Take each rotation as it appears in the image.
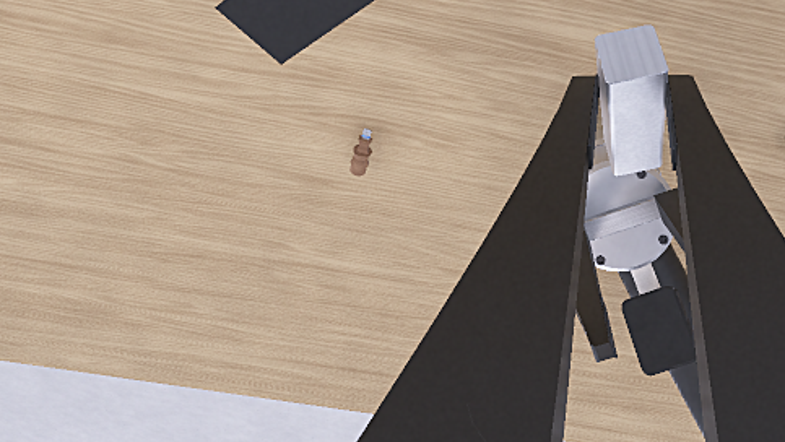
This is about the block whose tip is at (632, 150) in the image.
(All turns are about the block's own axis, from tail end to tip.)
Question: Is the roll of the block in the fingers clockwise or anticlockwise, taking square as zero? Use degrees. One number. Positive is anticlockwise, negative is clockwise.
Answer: 13.5
